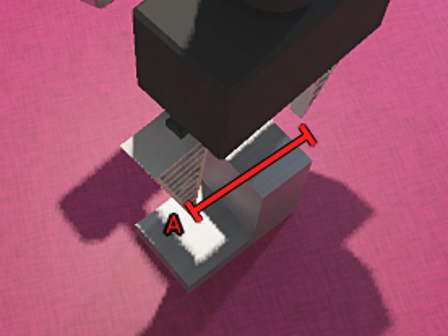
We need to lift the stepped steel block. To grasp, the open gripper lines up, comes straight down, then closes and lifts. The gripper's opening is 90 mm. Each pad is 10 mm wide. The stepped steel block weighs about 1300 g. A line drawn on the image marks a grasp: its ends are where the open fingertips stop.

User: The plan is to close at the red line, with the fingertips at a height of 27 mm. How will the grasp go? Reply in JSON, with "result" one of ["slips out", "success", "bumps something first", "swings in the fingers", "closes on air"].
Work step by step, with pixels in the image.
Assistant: Open fingertips: (193, 211) and (307, 135)
Way in: clear.
The fingers overlap it by 42 mm from their tips.
Width at the pads: 37 mm
Once gripped, the pads press on it head-on.
Weight: about 1300 g
Center of mass: (239, 187), 10 mm horizontally from the middle of where it's gripped
The pads can hold that.
Answer: {"result": "success"}
